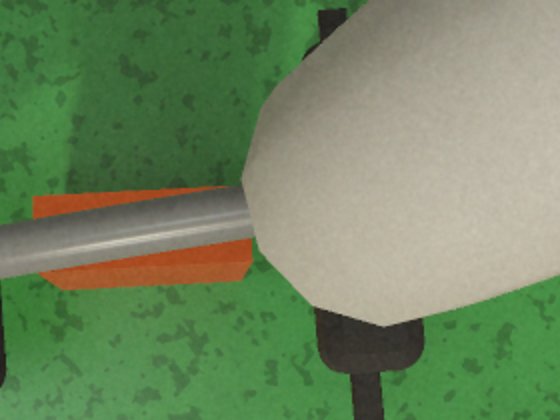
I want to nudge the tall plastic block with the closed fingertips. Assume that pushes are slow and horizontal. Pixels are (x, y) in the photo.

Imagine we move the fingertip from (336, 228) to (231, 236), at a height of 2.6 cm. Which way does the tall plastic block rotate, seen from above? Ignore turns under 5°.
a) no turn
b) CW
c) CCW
a
